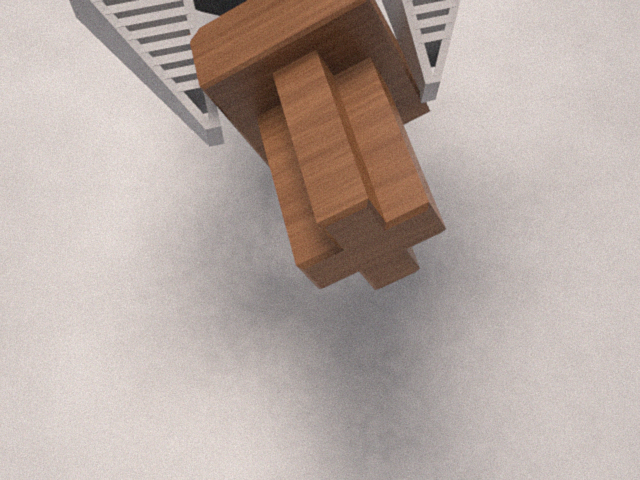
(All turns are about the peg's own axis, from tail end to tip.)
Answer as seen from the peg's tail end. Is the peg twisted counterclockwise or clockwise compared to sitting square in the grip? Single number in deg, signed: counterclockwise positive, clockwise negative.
-23
